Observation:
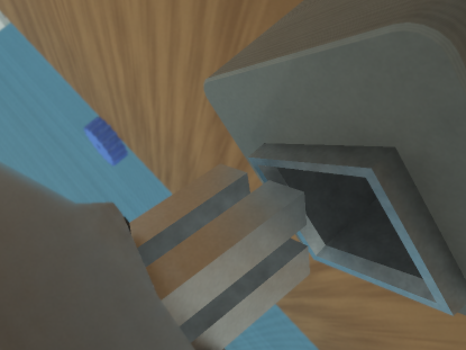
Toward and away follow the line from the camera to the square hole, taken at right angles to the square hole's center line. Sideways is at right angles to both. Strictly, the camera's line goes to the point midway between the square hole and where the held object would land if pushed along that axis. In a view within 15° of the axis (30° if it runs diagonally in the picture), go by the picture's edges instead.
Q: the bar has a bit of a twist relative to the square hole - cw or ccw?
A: cw
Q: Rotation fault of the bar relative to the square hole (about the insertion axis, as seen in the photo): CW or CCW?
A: CW
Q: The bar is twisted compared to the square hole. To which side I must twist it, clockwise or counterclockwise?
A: Counterclockwise
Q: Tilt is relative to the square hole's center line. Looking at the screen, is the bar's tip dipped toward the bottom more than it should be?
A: Yes
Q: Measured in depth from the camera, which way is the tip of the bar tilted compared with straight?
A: Away from the camera
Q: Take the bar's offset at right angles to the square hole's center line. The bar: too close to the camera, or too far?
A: Too far
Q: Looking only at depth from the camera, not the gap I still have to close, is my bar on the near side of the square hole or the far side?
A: It's on the far side.
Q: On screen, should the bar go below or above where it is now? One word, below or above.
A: below
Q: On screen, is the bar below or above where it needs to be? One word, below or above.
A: above
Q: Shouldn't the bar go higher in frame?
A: No
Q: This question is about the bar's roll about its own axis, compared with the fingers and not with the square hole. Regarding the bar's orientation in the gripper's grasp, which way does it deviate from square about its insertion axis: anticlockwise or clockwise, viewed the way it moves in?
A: Clockwise
